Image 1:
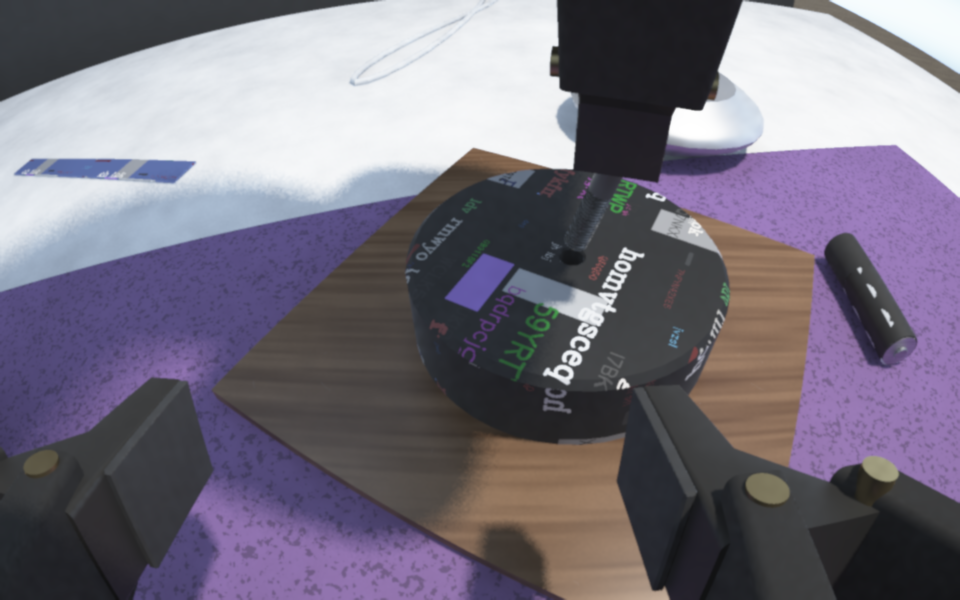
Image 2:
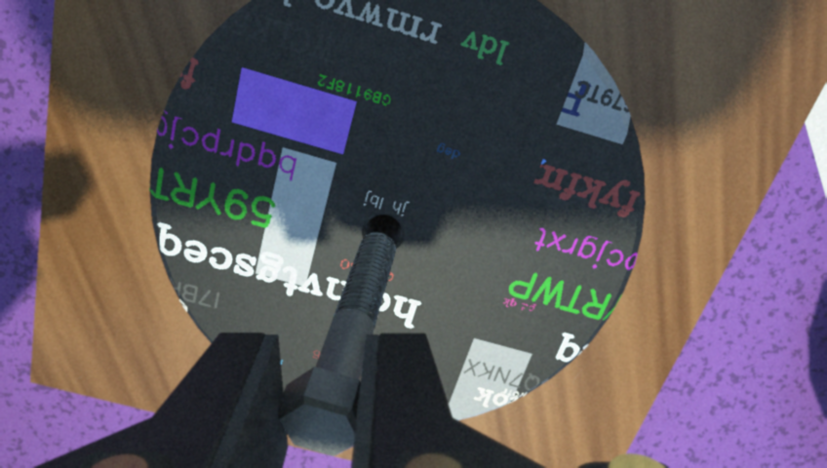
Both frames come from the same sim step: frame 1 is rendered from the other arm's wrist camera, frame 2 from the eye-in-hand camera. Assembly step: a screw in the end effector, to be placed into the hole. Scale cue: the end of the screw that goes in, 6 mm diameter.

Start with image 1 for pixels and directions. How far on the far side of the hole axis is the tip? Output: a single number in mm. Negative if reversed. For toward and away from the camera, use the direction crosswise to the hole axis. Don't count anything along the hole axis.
0
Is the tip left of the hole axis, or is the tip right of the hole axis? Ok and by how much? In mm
0 mm
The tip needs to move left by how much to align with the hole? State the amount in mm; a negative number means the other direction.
0
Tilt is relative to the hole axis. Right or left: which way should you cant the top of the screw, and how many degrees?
Left, 14 degrees
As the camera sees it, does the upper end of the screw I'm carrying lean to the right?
Yes
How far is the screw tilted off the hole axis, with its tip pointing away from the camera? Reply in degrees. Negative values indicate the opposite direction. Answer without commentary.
8
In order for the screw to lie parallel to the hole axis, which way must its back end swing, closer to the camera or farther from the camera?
Farther
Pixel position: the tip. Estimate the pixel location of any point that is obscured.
(575, 242)
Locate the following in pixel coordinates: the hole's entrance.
(571, 256)
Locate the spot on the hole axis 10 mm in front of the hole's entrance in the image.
(575, 223)
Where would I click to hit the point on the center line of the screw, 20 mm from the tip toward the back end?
(604, 183)
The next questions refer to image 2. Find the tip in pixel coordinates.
(378, 246)
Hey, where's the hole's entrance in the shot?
(383, 232)
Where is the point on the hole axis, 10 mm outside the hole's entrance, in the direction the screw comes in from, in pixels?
(378, 256)
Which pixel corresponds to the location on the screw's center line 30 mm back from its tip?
(330, 396)
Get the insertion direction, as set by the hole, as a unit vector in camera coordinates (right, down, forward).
[0.02, -0.37, 0.93]
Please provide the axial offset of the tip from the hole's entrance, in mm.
5 mm
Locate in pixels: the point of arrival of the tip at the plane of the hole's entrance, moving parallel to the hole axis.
(380, 235)
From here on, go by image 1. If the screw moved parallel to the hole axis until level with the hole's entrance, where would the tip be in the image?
(573, 257)
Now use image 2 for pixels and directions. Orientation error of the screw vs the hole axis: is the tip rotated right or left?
Right
